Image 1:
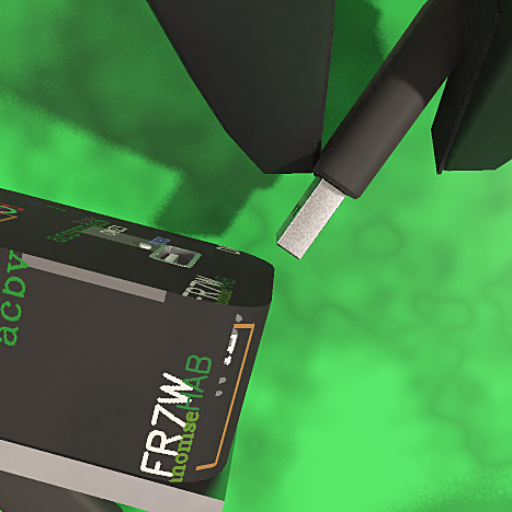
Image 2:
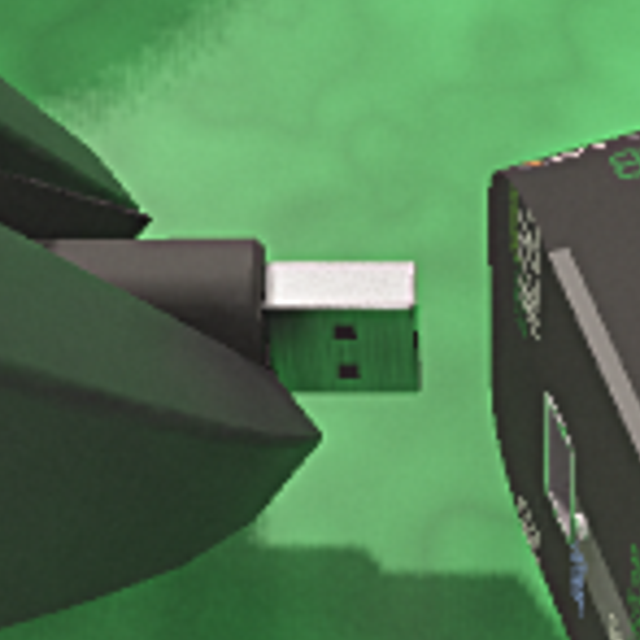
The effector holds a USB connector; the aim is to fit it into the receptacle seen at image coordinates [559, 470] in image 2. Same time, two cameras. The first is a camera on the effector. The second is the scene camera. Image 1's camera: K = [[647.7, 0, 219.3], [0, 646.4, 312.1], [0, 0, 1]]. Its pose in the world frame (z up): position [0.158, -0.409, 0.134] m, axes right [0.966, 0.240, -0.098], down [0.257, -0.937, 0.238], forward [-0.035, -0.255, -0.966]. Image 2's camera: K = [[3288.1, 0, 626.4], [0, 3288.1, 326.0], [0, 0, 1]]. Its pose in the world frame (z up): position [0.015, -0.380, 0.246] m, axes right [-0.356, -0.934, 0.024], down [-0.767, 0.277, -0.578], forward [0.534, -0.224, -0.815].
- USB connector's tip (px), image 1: (286, 247)
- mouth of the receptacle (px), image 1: (176, 255)
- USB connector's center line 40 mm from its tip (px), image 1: (447, 22)
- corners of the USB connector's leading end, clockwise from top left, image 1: (274, 234), (296, 249), (300, 260), (275, 244)
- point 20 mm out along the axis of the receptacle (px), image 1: (205, 131)
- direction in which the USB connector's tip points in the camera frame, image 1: [-0.56, 0.80, 0.24]
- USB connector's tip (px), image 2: (418, 328)
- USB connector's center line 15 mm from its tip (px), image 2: (231, 329)
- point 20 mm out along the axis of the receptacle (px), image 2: (312, 545)
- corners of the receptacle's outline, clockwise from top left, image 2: (548, 398), (571, 451), (569, 539), (547, 487)
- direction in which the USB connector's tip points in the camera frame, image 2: [1.00, -0.01, 0.01]
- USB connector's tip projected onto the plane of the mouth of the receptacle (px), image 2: (486, 308)
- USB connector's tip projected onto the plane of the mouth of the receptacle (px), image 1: (277, 281)
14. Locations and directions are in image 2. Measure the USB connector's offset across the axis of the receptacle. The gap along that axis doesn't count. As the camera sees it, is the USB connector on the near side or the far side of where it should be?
the far side
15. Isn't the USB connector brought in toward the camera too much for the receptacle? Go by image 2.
No
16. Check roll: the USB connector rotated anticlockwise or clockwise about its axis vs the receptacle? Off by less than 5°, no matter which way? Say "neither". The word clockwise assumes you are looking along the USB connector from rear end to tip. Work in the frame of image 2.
neither
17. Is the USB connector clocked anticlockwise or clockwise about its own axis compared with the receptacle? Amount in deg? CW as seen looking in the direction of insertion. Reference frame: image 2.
anticlockwise, 1°
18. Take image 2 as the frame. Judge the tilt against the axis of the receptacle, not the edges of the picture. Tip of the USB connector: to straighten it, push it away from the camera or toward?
Away
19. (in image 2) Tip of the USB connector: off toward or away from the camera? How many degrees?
Toward, 12°
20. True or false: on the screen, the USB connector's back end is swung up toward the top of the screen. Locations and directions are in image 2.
True
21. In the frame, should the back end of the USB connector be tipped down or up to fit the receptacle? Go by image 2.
down
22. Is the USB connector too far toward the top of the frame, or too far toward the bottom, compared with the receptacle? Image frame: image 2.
Too far toward the top
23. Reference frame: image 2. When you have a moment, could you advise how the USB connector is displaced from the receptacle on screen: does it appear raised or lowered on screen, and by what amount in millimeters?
Raised, 13.9 mm
